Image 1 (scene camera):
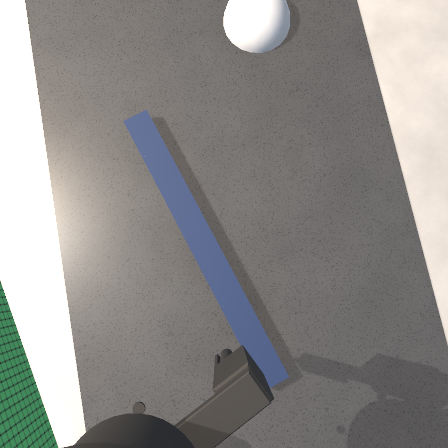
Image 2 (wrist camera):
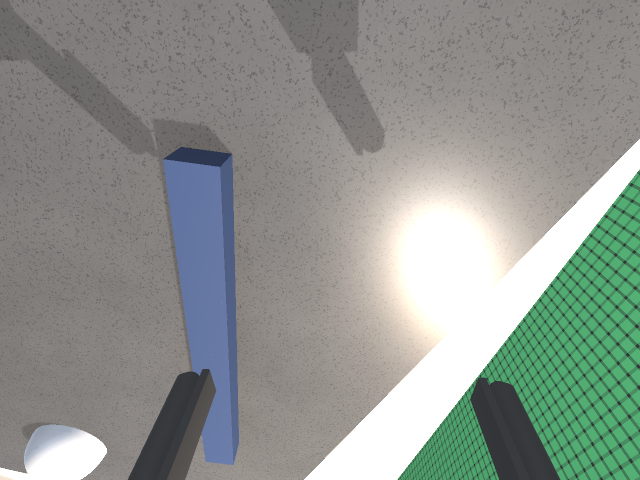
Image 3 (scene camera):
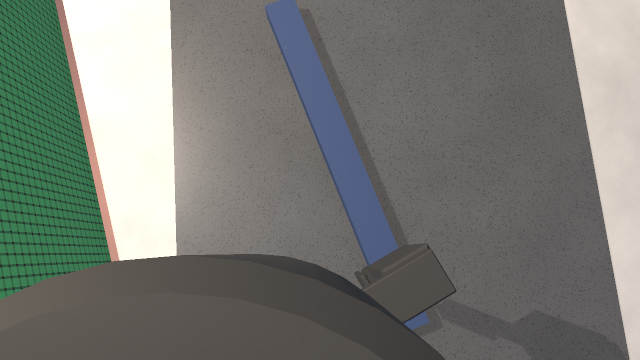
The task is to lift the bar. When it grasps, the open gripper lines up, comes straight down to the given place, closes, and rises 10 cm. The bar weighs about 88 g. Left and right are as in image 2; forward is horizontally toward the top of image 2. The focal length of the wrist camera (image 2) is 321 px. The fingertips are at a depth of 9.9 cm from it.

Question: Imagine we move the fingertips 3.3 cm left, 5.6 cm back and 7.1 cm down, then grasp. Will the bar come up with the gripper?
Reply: No
